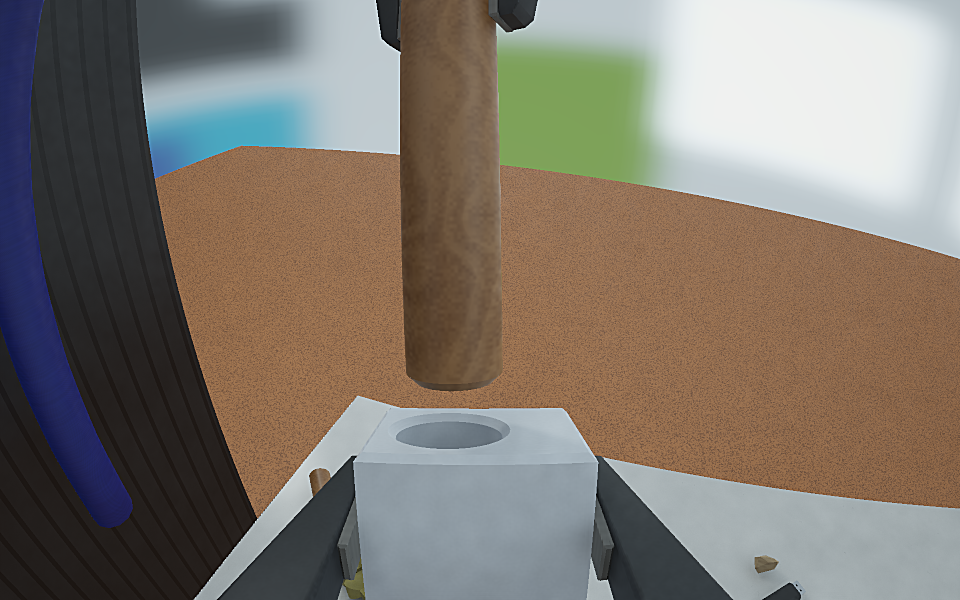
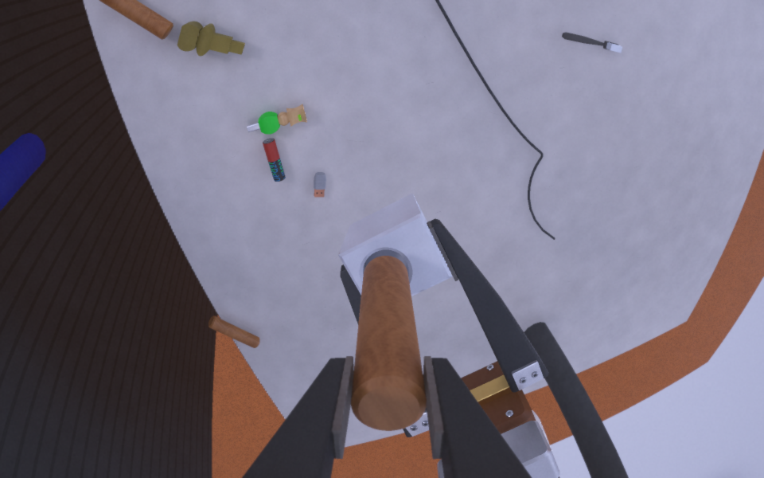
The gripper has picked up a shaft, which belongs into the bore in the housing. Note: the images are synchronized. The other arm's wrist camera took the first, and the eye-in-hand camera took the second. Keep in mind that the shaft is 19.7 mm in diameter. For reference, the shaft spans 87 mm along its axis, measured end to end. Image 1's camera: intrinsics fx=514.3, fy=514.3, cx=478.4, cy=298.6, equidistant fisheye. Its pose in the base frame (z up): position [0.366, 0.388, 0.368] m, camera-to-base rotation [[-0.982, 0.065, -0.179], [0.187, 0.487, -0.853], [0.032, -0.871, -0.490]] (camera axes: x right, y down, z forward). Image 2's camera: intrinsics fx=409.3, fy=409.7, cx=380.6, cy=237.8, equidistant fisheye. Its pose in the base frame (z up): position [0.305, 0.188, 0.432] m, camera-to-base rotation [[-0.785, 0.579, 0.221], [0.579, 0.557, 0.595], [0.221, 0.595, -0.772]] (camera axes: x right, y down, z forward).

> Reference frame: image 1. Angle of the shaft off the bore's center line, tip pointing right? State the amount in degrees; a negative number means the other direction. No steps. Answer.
1
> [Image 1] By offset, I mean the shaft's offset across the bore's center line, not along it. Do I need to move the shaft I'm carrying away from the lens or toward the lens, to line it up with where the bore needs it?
I need to move it toward the lens.
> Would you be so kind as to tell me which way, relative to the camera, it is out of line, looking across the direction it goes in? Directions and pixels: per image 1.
Away from the camera
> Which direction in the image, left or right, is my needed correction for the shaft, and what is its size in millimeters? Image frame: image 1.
Left, 1.2 mm
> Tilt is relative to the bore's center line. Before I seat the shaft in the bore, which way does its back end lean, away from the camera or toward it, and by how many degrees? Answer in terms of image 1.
Toward the camera, by 4 degrees.
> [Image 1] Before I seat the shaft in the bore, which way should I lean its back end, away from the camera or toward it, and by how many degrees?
Away from the camera, by 4 degrees.
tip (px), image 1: [454, 380]
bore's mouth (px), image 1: [449, 429]
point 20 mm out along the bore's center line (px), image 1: [448, 331]
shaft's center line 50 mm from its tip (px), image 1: [449, 132]
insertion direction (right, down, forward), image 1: [0.00, 1.00, 0.05]
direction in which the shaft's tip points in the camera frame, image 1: [0.02, 0.99, 0.12]
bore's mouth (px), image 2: [385, 273]
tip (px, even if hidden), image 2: [385, 274]
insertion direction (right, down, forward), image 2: [0.02, -0.25, 0.97]
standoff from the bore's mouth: 9.8 mm
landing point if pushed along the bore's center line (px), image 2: [385, 267]
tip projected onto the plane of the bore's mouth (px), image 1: [455, 425]
